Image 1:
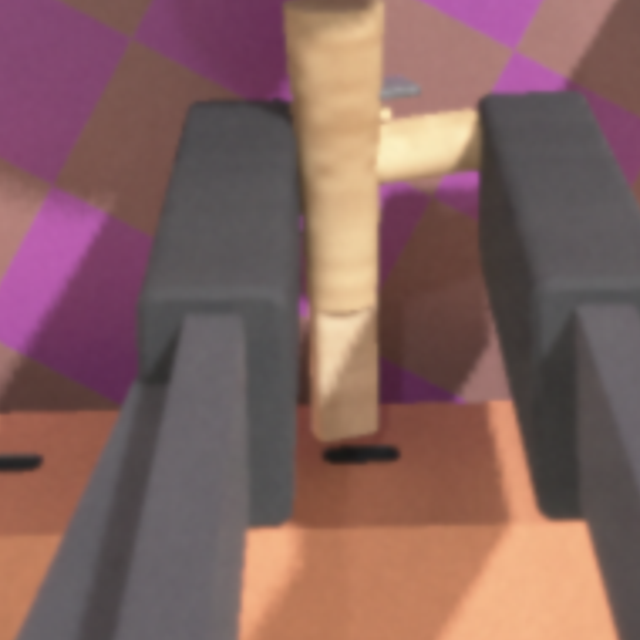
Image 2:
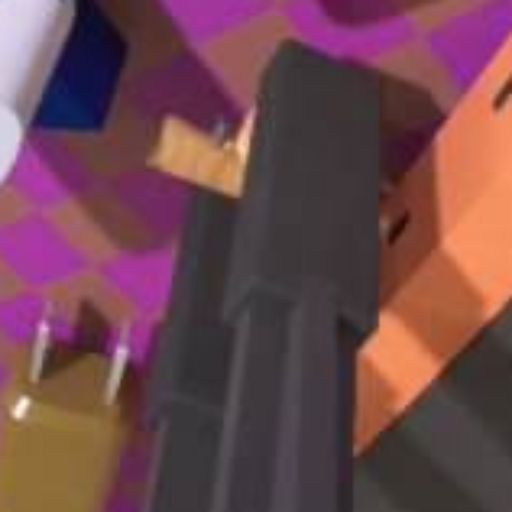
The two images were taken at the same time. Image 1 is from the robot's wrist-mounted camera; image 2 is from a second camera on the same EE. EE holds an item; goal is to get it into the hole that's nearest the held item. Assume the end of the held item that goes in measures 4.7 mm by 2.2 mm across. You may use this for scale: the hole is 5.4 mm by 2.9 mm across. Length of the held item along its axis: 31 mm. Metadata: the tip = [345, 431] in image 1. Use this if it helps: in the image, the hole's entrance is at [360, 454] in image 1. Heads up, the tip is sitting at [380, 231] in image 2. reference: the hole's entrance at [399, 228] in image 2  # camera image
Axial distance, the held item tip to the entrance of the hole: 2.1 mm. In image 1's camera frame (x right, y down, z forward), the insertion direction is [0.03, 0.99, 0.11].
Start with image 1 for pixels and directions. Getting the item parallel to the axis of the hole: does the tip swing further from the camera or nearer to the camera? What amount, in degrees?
0 deg
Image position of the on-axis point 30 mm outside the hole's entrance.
[349, 49]
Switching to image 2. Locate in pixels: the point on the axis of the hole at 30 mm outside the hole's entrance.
[186, 141]
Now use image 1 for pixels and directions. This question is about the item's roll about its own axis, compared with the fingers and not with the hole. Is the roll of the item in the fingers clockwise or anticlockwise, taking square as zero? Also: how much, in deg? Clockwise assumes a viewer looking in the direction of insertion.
21 deg anticlockwise
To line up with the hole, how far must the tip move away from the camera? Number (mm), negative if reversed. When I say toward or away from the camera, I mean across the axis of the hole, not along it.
0.6
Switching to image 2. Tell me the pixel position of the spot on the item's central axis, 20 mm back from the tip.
[240, 174]
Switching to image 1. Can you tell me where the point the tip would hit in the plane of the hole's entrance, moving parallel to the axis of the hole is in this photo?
[346, 458]
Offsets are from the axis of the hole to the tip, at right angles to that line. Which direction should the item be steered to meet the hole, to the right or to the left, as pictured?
It should be steered to the right.
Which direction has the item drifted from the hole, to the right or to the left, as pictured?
It has drifted to the left.
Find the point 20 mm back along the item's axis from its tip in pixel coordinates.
[338, 161]
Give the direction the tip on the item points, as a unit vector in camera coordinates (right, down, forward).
[0.03, 0.99, 0.11]
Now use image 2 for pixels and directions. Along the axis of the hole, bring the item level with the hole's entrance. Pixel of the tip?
[395, 236]
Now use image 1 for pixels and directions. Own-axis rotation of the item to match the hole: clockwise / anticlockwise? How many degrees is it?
21 deg clockwise
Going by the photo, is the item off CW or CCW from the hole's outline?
It's off 21° CCW.
